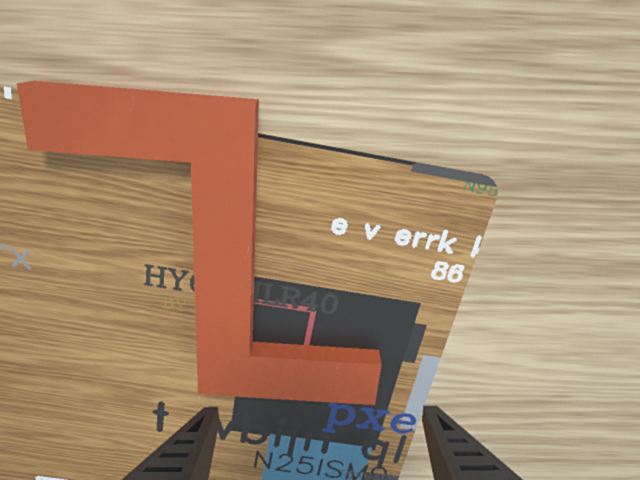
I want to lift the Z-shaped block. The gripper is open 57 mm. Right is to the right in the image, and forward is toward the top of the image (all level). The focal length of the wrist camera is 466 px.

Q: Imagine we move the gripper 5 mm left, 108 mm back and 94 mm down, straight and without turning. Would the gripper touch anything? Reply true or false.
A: false

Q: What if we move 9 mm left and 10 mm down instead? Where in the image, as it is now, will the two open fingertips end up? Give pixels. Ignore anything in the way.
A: [193, 390] and [384, 389]
